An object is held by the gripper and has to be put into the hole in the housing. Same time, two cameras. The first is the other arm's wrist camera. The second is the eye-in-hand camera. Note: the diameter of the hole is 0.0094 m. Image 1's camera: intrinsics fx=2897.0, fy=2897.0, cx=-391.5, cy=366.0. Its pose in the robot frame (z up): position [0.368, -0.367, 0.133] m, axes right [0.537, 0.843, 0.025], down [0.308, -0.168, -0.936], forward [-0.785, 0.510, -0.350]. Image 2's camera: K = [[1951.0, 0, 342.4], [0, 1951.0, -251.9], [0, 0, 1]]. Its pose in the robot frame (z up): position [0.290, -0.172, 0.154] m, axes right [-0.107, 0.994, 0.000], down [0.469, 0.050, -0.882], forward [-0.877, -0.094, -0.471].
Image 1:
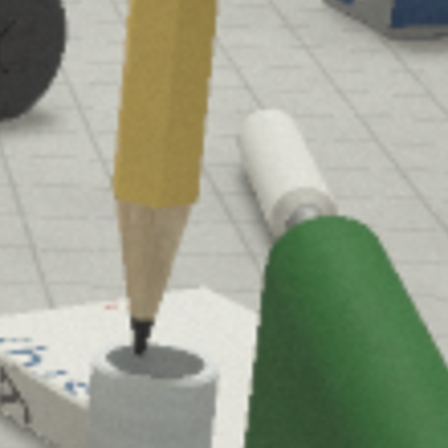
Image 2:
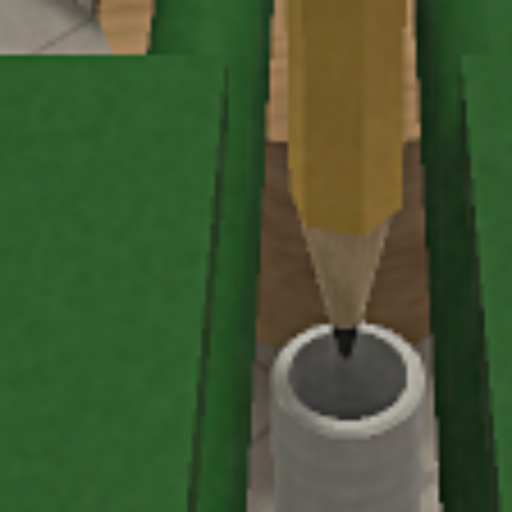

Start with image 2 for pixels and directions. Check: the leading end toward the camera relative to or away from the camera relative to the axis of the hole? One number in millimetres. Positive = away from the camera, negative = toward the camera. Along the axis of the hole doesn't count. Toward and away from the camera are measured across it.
1.9
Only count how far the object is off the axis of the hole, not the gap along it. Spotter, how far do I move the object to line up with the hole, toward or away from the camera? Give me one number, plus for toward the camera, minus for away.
+1.9 mm
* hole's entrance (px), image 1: (156, 361)
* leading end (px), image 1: (139, 354)
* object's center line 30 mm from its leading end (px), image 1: (168, 47)
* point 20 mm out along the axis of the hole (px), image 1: (175, 158)
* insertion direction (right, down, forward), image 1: [-0.03, 0.94, 0.35]
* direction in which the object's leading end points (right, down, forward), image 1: [-0.03, 0.94, 0.35]
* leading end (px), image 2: (345, 354)
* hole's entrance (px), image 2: (348, 374)
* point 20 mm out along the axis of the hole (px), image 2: (348, 174)
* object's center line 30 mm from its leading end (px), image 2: (345, 46)
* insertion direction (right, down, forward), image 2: [0.00, 0.88, 0.47]
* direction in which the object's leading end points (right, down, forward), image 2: [0.00, 0.88, 0.47]
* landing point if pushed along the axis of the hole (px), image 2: (345, 355)
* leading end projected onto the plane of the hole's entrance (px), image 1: (139, 355)
